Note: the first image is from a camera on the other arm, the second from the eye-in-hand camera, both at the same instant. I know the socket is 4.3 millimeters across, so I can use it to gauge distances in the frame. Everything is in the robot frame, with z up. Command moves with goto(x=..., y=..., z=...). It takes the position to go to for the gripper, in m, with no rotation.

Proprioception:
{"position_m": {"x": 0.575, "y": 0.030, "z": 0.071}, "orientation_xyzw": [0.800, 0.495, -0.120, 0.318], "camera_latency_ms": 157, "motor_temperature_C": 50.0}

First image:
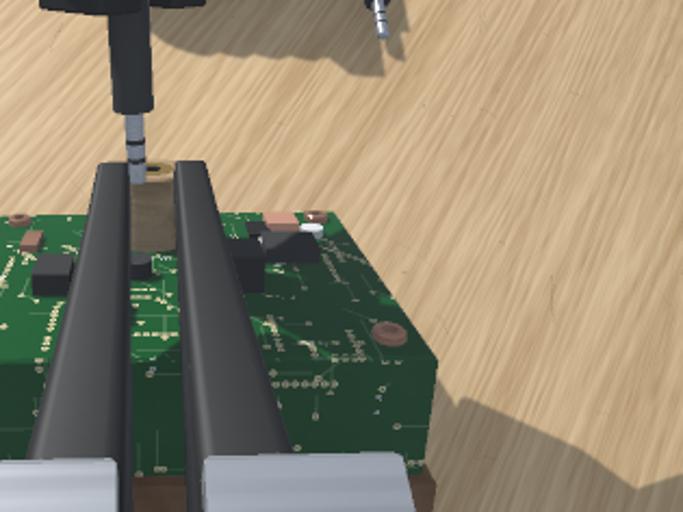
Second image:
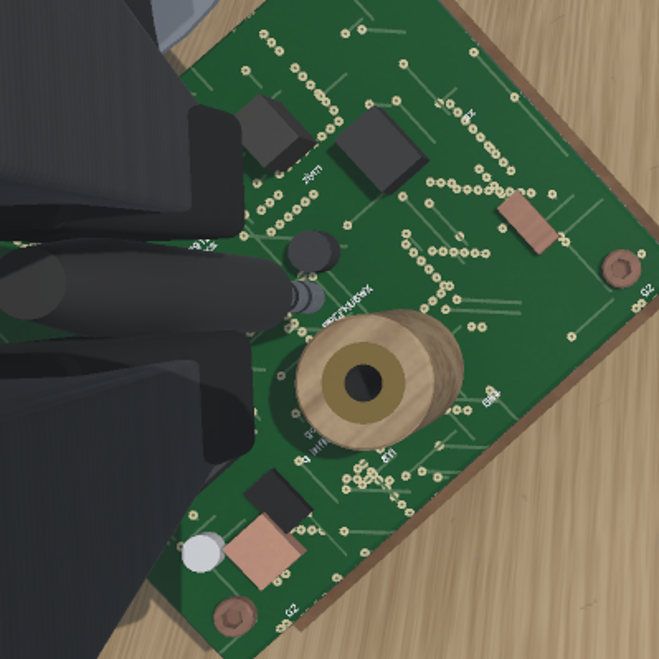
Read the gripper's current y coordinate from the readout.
0.030 m

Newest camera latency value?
157 ms
